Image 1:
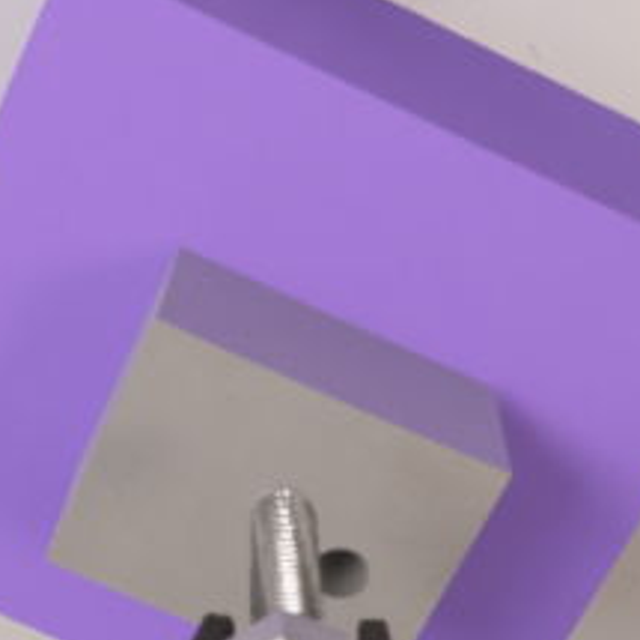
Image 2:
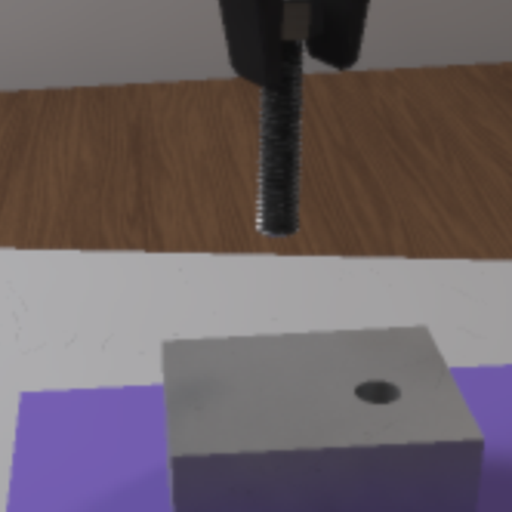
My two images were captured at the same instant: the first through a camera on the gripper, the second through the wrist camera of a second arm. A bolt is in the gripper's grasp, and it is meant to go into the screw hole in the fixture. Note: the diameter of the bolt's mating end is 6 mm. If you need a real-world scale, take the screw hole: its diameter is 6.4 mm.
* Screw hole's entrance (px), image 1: x=340, y=573
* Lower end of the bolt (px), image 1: x=283, y=514
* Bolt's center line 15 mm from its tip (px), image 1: x=286, y=592
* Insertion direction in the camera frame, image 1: [-0.07, -0.21, 0.98]
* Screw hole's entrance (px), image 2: x=377, y=392
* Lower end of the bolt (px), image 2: x=278, y=231
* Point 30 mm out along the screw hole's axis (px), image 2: x=390, y=188
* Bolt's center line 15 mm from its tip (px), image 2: x=280, y=125
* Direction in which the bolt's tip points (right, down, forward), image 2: [0.04, 0.90, 0.43]
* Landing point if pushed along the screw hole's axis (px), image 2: x=277, y=348
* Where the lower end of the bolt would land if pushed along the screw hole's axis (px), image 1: x=291, y=424
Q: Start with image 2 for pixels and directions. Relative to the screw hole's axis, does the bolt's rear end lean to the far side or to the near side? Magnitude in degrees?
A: Far side, 5°
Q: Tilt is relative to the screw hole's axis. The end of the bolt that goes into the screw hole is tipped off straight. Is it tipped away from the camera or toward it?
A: toward
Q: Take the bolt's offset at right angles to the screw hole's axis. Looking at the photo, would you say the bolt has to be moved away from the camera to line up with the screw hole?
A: No
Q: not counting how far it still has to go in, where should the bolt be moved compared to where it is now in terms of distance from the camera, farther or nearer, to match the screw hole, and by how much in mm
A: nearer, 12 mm
